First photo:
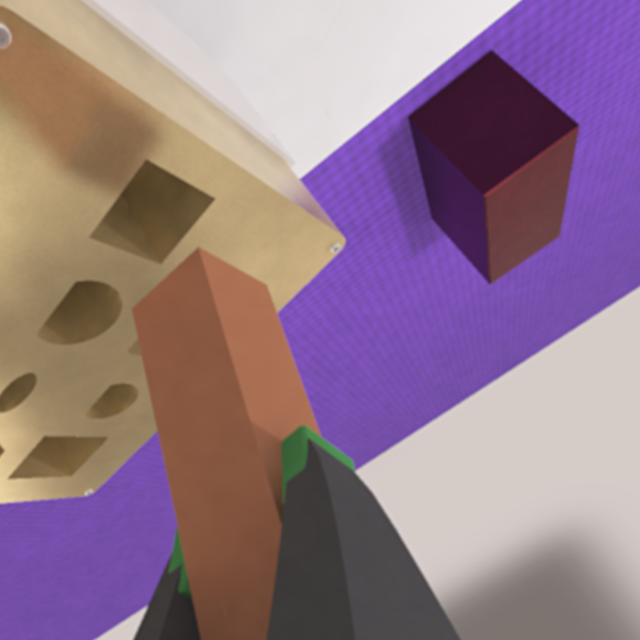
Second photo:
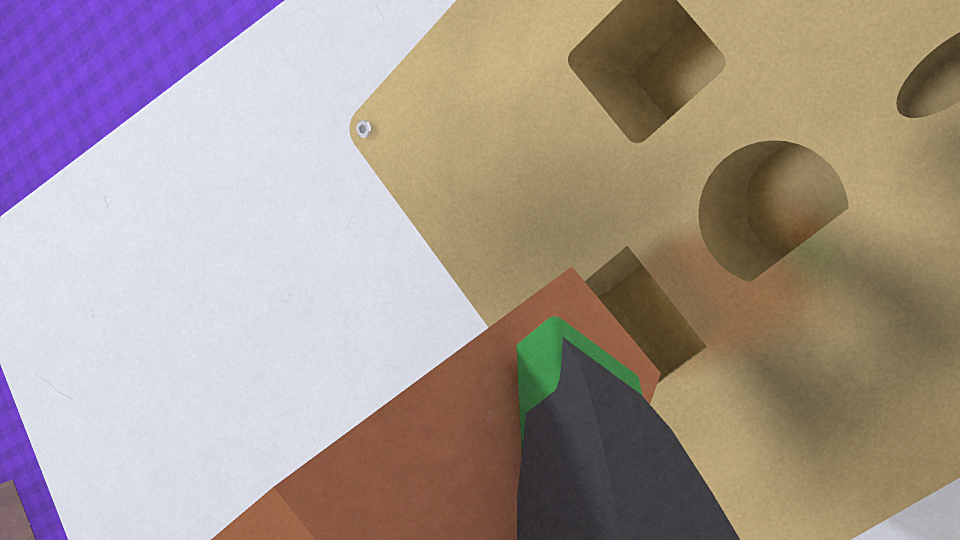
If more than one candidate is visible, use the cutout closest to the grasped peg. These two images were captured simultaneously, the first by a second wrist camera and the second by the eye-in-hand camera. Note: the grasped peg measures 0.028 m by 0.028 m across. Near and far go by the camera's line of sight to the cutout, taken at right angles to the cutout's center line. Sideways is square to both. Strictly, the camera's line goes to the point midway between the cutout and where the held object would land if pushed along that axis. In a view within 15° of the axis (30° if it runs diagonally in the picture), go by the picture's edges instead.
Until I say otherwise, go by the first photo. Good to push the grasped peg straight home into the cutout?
No. Swing the grasped peg's tail end 11 degrees to the right and 3 degrees further from the camera, pivoting on its tip. Then guide it straight in.
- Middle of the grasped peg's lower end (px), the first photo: [200, 296]
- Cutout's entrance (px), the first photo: [154, 217]
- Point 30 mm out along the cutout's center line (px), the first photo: [193, 285]
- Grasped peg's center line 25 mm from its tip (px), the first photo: [221, 368]
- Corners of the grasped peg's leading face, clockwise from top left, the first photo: [131, 308], [198, 246], [266, 284], [202, 336]
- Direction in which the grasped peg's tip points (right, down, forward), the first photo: [-0.27, -0.86, 0.44]
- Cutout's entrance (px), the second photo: [619, 332]
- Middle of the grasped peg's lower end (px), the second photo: [564, 360]
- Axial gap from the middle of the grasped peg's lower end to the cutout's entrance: 34 mm
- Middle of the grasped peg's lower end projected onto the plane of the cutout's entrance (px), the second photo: [618, 331]
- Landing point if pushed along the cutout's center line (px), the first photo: [155, 217]

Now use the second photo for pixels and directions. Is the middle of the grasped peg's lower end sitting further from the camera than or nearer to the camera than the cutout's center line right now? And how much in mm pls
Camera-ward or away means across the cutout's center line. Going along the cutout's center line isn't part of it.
0 mm
